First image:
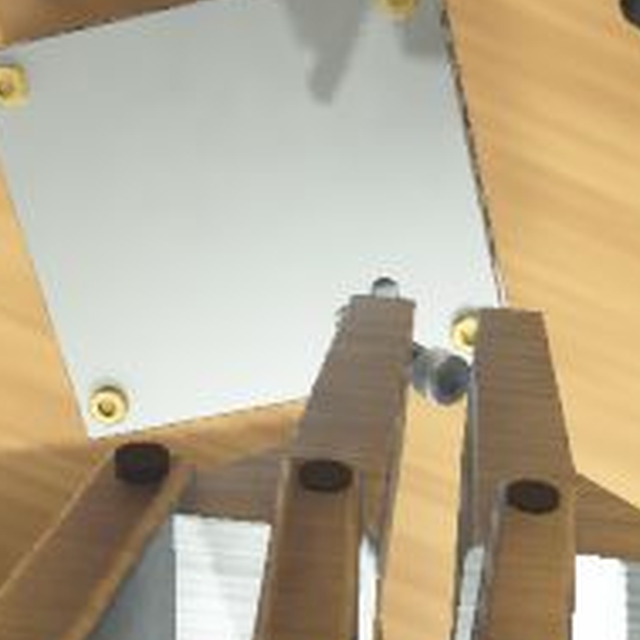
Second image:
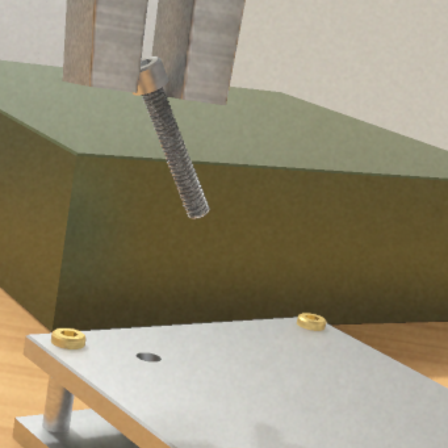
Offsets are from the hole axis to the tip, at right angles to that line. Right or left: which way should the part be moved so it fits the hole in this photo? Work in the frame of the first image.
right
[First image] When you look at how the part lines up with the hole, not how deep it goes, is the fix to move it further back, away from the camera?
Yes
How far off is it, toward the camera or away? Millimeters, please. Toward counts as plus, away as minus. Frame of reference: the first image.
+3.0 mm
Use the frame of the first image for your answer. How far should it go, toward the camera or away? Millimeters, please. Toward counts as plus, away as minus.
-3.0 mm
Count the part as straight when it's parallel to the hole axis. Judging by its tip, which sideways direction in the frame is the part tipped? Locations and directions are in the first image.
Left
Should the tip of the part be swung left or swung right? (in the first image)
It should be swung right.
